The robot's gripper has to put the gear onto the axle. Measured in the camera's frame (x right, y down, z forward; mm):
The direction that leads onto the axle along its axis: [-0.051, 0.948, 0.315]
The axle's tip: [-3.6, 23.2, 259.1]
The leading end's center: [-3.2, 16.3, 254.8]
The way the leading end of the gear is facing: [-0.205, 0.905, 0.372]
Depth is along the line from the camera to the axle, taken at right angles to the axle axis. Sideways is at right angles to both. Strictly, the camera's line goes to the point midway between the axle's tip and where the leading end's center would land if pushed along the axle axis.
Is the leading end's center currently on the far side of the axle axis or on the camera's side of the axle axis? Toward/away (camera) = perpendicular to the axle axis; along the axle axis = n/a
Camera's side
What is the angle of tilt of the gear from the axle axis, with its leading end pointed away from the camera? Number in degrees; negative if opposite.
+4
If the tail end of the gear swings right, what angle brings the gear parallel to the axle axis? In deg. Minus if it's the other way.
-9
